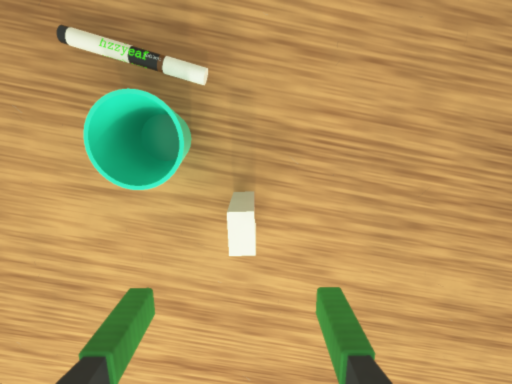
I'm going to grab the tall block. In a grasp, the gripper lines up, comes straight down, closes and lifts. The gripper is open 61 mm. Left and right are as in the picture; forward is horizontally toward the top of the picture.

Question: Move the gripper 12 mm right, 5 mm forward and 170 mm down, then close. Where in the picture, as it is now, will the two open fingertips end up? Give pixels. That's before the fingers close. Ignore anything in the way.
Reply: (228, 189) and (291, 189)

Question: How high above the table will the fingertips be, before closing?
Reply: 35 mm

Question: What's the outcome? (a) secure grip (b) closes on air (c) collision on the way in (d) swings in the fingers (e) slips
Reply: b

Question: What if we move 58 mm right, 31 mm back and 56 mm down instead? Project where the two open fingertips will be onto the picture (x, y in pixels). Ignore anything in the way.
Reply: (288, 289) and (389, 289)

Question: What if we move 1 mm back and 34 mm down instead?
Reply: (179, 261) and (301, 260)

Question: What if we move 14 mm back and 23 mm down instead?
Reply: (174, 296) and (303, 296)
